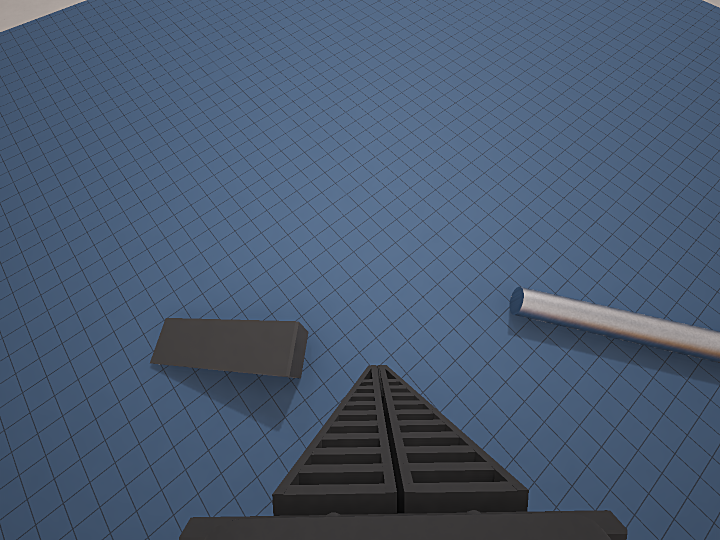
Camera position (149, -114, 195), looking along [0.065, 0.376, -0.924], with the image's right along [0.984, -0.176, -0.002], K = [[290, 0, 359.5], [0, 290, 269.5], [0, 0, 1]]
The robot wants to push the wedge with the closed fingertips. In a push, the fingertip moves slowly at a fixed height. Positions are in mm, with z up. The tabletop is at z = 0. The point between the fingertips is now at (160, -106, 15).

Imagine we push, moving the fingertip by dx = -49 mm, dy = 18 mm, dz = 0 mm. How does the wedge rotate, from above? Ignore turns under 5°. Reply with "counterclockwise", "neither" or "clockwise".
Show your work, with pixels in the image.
The push goes from (377, 372) to (291, 355).
In the image, it goes mostly left.
The center of mass is at (246, 347).
The push's line passes through the center of mass.
Pushing left, through the center of mass, slides it with almost no turn.
Answer: neither
